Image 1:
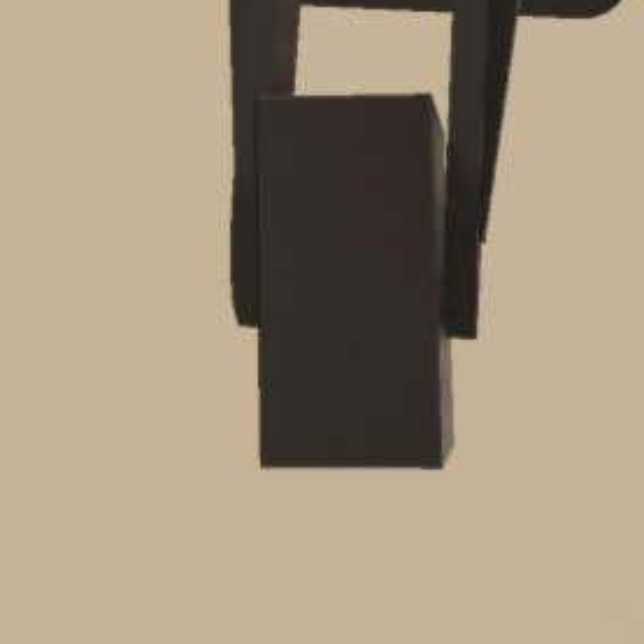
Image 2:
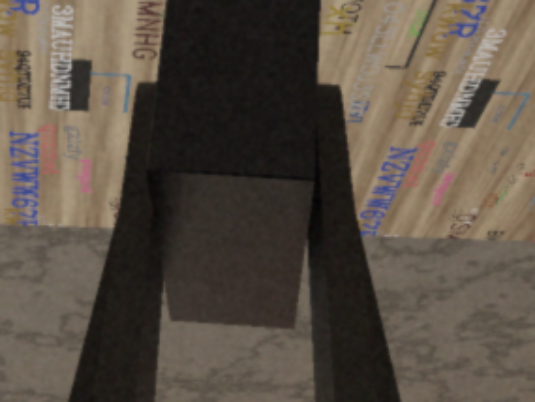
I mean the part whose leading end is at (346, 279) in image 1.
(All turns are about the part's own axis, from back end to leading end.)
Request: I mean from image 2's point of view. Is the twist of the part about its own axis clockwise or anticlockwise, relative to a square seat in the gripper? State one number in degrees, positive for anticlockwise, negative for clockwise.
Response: -3

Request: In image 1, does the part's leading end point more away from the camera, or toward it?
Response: Toward
